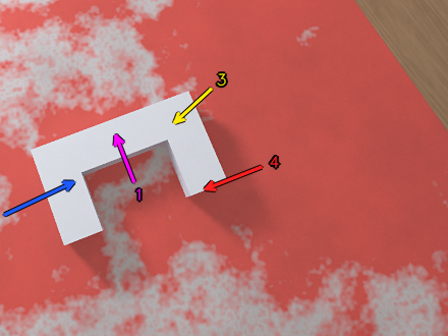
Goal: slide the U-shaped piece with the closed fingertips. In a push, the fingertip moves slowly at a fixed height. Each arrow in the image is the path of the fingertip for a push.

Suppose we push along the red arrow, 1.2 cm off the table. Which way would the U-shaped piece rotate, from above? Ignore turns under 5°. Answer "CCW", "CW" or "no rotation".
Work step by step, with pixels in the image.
The push goes from [261, 167] to [205, 188].
In the image, it goes mostly left.
The center of mass is at [124, 158].
The push's line passes below the center of mass.
Pushing left, below the center of mass, turns it clockwise.
Answer: CW
